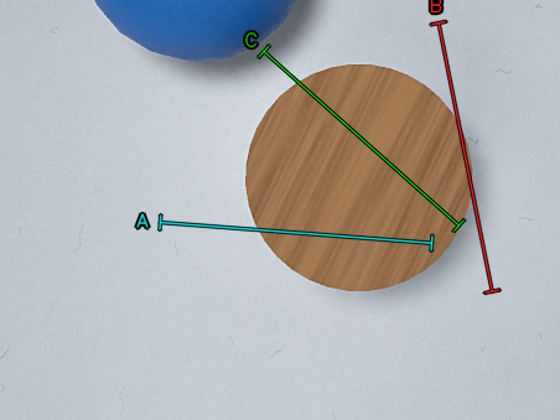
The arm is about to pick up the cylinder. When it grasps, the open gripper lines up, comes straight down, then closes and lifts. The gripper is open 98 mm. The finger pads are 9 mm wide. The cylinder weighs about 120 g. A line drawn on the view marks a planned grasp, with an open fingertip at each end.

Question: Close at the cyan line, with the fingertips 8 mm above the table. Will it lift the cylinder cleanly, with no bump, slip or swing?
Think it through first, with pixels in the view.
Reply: Open fingertips: (160, 222) and (431, 243)
Way in: a finger hits the cylinder at (442, 238).
Answer: No.
